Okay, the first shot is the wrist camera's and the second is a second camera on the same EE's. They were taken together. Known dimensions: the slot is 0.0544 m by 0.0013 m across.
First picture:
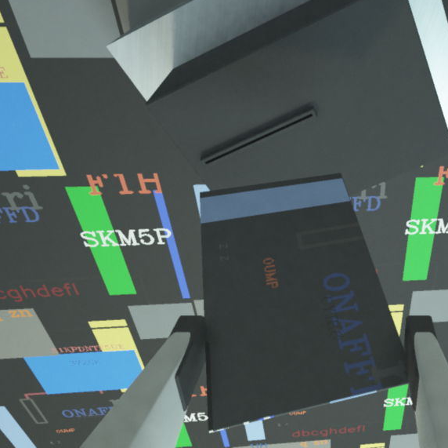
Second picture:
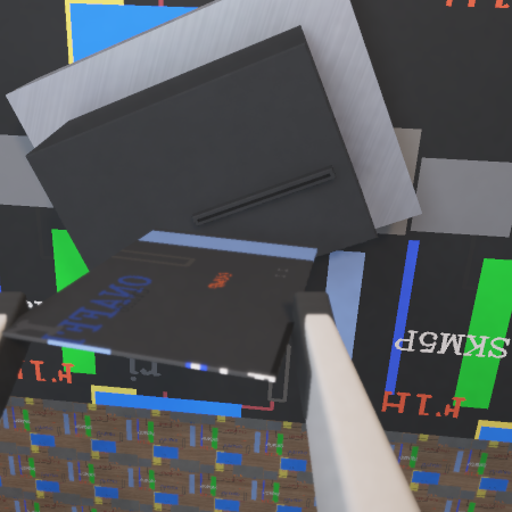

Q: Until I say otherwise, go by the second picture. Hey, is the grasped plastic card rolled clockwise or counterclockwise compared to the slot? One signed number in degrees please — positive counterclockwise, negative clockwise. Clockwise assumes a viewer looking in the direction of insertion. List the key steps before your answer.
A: Across its tip, its midline runs from [159, 229] to [313, 246]
Matched to the slot, that would run from [164, 259] to [308, 214]
So it's rolled about 23° clockwise
So: -23

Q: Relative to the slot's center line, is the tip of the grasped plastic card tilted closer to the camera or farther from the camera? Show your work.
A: Tip at [233, 237]
50 mm back along its center line: [187, 289]
If it were straight, that would be at [219, 333]
The difference has a component of 35.2 px closer to the camera
At about 3.48 px/mm, that's 35.2 / 3.48 = 10.1 mm
Its tail end leans asin(10.1 / 50) = 12° that way, so its tip points farther from the camera
So: Farther

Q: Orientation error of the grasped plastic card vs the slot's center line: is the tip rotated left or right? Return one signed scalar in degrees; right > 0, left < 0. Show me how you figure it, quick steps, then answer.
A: Tip at [233, 237]
50 mm back along its center line: [187, 289]
If it were straight, that would be at [219, 333]
The difference has a component of 35.7 px left
At about 4.12 px/mm, that's 35.7 / 4.12 = 8.7 mm
Its tail end leans asin(8.7 / 50) = 10° that way, so its tip points right
So: 10

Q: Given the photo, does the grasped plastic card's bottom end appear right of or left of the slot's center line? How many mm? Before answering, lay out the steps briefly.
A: Tip at [233, 237], slot at [262, 198]
Gap along the axis ≈ 36.2 mm
Pushed straight in, it lands at [240, 194]
Its miss has a component of 21.7 px left
Scale that way ≈ 2.62 px/mm
Offset = 21.7 / 2.62 = 8.3 mm
So: Left, 8.3 mm

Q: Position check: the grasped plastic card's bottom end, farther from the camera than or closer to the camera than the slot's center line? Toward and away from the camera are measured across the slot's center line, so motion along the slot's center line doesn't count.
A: Closer

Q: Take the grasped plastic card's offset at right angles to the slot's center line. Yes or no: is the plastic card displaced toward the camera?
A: Yes
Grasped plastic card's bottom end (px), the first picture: [272, 182]
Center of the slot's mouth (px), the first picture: [257, 139]
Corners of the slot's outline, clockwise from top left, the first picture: [206, 161], [309, 114], [310, 116], [208, 163]
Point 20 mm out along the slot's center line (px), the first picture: [253, 160]
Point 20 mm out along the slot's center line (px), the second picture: [260, 221]
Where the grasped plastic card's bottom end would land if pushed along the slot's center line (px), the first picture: [276, 141]

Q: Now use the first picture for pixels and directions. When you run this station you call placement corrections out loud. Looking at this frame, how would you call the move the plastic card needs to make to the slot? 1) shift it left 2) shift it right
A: 1
